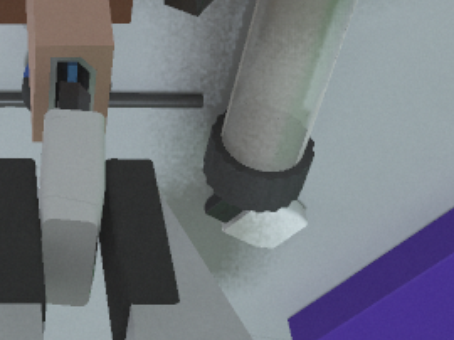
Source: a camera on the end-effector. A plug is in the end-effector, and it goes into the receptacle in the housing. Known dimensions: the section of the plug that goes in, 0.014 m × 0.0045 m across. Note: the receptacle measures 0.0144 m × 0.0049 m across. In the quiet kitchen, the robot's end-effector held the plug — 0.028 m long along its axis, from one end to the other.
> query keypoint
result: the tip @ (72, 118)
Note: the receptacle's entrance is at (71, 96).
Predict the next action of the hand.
Tilt the plug's back end 5° to the right and 7° further from the camera, pivoting on its tip. Move the plug 0.9 mm nearer to the camera. Then slide it straight in.
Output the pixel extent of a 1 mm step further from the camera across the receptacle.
4.7
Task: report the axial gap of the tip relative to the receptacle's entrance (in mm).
3.6 mm
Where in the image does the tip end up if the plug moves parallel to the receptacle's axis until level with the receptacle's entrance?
(71, 100)
